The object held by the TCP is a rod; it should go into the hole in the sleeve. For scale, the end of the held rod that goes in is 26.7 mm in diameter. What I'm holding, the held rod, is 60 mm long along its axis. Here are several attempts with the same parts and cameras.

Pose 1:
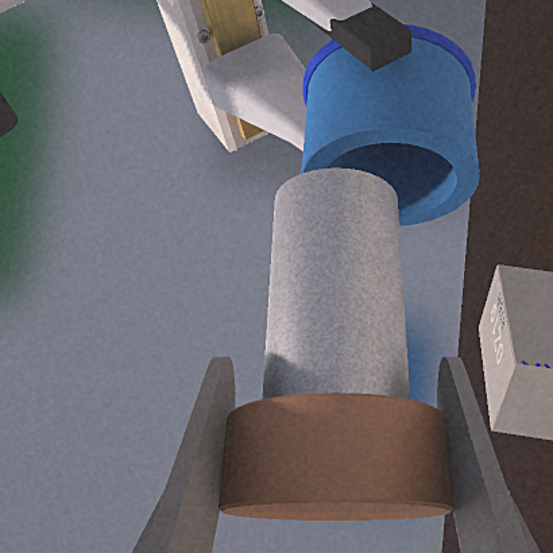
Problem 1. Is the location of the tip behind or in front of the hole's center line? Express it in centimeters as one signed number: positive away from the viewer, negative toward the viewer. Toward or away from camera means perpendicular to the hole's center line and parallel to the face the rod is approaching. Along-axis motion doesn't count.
-1.08
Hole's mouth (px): x=389, y=183
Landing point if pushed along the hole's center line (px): x=338, y=156
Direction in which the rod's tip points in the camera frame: [0.00, -0.86, 0.52]

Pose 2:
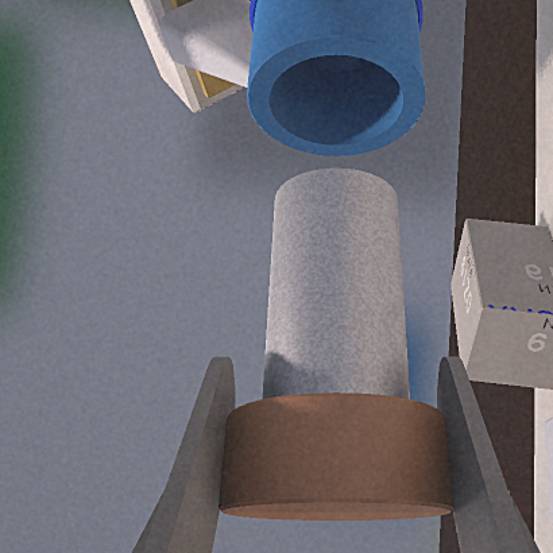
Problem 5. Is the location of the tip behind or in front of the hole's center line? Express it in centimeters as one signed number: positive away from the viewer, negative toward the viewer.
0.00
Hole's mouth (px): x=336, y=104
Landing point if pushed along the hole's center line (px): x=336, y=104
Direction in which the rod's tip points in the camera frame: [0.00, -0.86, 0.52]

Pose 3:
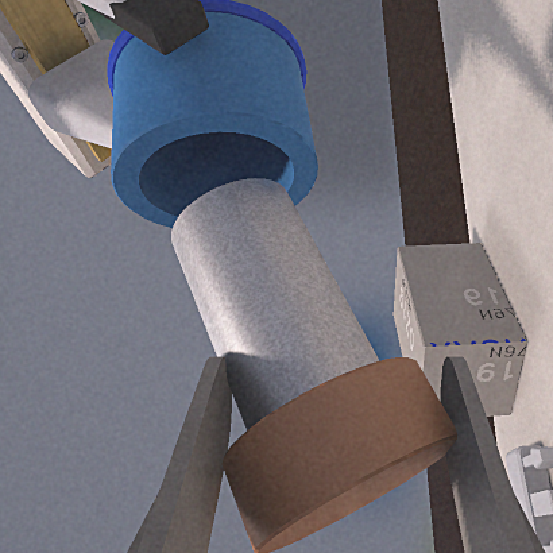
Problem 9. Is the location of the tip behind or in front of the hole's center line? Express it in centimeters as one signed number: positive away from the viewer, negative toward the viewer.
0.54
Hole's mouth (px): x=218, y=181
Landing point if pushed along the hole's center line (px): x=229, y=194
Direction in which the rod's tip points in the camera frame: [-0.45, -0.76, 0.48]

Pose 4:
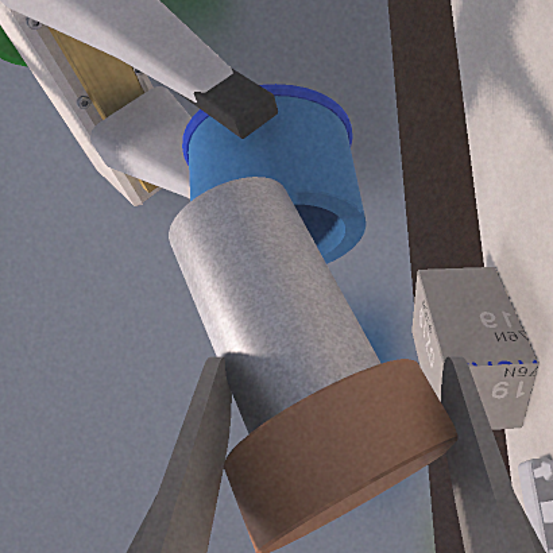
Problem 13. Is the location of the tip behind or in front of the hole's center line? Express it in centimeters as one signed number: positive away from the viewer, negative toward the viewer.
-1.98
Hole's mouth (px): x=281, y=239
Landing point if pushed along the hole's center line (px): x=228, y=201
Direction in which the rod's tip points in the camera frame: [-0.45, -0.77, 0.45]
